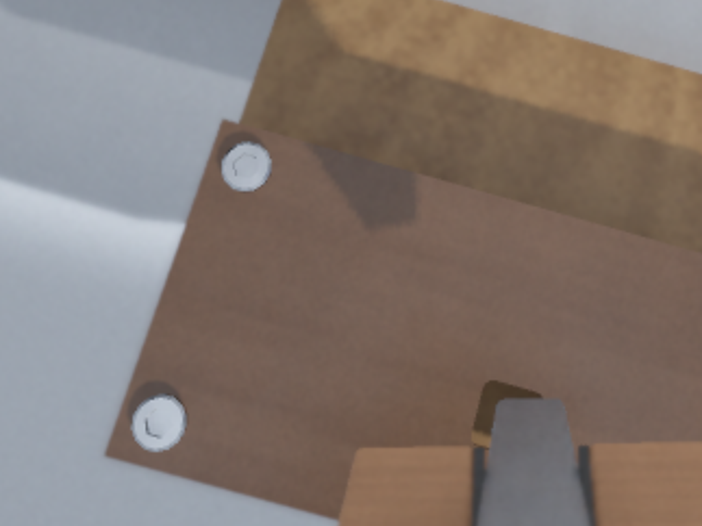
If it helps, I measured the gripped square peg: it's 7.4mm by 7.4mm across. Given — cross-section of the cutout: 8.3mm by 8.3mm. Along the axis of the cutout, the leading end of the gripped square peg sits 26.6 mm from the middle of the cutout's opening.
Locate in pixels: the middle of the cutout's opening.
(507, 419)
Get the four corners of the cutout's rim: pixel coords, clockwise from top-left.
(485, 377), (546, 394), (530, 461), (468, 444)
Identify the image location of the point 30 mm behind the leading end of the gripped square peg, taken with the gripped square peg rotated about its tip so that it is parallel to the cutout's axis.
(579, 467)
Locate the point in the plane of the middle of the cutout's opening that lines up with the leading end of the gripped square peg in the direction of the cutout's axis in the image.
(503, 416)
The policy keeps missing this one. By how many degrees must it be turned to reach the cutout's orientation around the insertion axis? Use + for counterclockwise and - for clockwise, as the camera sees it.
-16°
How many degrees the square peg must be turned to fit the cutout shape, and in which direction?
16° clockwise
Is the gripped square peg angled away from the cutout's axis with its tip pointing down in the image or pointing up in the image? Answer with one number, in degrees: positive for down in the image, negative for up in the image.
-5
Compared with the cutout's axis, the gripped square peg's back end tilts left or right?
left
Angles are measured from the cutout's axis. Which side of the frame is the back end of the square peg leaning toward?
Left
